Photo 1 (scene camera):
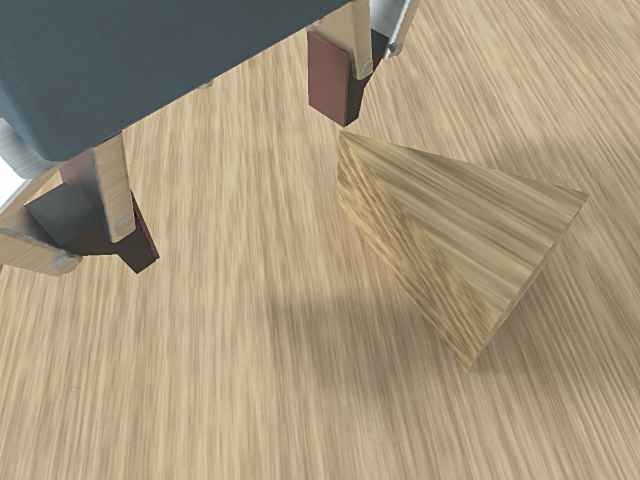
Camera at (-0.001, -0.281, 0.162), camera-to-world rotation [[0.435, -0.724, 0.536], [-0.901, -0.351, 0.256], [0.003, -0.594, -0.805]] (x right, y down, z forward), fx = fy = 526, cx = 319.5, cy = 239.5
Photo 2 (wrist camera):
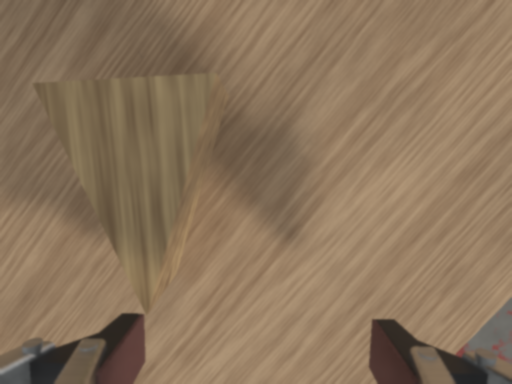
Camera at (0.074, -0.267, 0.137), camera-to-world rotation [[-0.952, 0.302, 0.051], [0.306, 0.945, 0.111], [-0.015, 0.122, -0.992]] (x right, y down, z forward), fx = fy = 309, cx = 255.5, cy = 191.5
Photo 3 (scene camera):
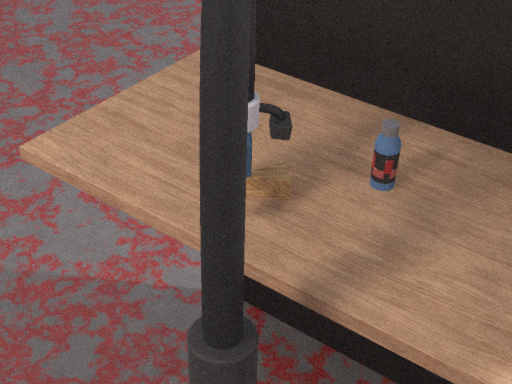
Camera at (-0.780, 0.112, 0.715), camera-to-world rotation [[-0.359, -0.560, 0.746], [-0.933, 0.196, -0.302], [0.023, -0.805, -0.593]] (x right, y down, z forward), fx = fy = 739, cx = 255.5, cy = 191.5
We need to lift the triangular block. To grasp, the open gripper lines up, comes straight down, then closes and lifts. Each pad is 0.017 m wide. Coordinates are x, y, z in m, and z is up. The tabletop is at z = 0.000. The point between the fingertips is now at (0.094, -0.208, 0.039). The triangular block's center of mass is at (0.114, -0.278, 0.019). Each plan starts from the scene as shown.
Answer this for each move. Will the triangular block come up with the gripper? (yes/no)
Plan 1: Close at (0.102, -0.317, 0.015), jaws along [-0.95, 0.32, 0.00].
no
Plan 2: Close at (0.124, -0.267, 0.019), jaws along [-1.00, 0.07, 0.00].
yes
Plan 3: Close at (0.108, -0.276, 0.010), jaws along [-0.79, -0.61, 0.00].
yes
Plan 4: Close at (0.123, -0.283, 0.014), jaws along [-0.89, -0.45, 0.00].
no
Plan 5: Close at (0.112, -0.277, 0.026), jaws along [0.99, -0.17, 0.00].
yes
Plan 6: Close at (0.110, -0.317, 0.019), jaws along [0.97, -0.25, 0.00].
no
